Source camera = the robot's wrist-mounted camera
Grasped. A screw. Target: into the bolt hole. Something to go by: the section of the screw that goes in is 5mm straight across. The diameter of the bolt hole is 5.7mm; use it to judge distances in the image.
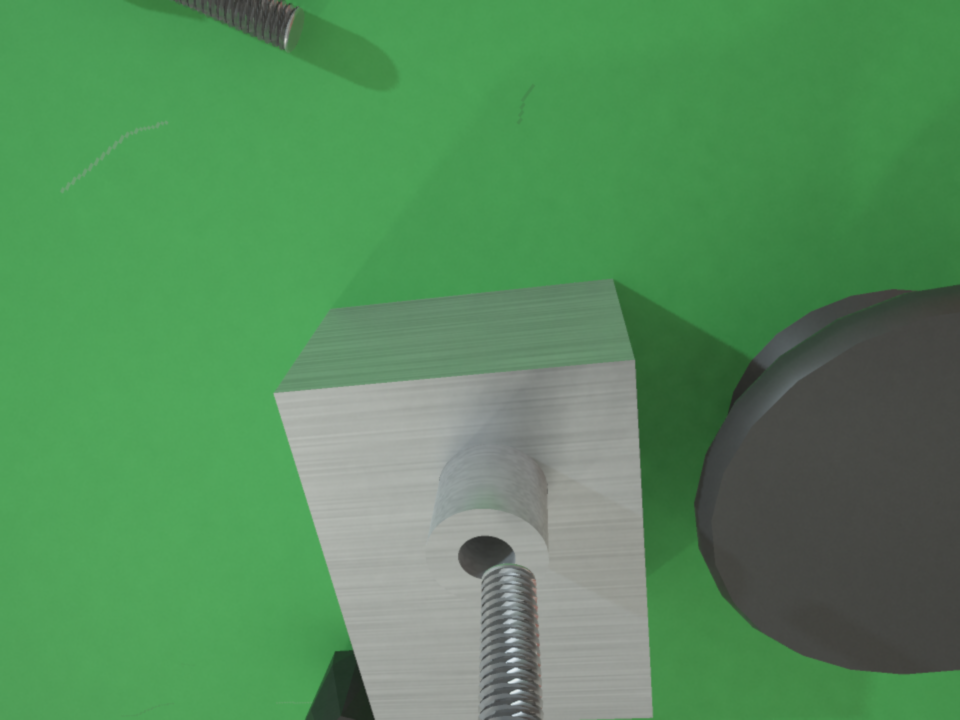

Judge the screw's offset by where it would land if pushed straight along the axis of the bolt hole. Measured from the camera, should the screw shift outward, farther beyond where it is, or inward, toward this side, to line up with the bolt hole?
Outward
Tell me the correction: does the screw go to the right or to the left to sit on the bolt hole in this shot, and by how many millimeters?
To the left, 2.2 millimeters
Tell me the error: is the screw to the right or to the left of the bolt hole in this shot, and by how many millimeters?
To the right, 2.2 millimeters
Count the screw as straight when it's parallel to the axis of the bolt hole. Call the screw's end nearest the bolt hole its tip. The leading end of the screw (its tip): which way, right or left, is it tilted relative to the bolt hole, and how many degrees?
Left, 3°
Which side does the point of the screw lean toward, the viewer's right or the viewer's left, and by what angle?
The viewer's left, 3°
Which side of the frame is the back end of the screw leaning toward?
Right
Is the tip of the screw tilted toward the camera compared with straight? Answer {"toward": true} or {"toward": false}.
{"toward": true}
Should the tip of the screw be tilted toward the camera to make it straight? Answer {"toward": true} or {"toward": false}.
{"toward": false}
